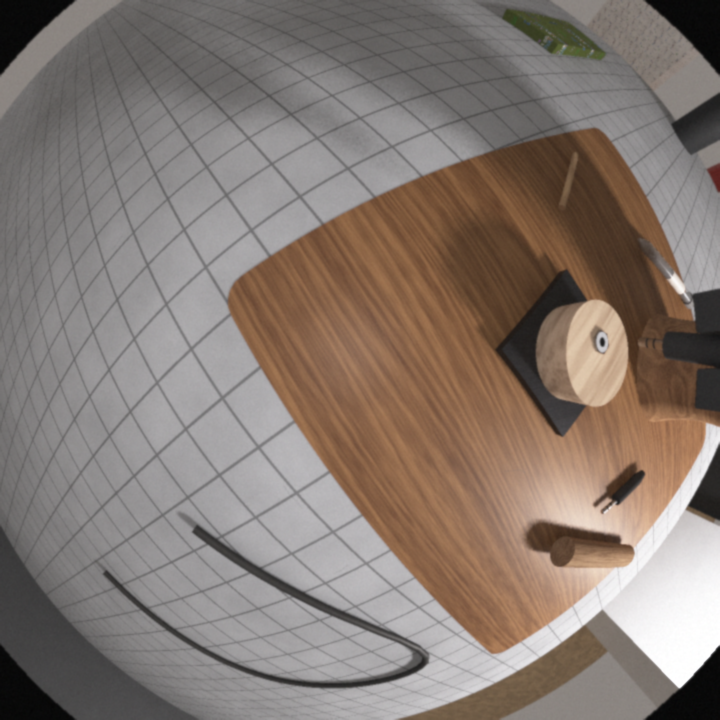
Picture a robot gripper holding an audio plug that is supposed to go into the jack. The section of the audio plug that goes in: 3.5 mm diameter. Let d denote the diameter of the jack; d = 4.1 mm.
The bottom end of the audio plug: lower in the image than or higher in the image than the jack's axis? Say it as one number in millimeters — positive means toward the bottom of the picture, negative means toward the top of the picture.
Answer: 0.4

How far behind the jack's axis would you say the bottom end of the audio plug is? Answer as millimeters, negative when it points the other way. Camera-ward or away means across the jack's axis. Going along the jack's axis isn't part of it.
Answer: 0.9

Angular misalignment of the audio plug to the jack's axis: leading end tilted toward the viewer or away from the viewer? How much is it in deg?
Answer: Away, 6°

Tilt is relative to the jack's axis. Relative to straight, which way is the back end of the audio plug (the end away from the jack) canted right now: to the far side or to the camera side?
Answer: Camera side

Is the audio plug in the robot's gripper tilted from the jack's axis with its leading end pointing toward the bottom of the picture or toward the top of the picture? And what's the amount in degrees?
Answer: Up, 5°

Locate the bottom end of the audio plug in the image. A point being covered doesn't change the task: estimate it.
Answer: (639, 342)

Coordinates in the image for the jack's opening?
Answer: (602, 342)

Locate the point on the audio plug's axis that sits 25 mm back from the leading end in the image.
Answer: (693, 348)

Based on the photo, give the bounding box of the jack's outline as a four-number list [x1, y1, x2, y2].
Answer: [599, 336, 605, 347]

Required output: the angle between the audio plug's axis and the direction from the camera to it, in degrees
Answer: 53°

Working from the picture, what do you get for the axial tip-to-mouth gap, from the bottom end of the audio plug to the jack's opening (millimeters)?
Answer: 19.3 mm

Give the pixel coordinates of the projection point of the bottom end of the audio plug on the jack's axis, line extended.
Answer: (638, 341)

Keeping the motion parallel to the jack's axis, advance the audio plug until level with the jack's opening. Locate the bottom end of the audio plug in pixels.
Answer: (603, 342)
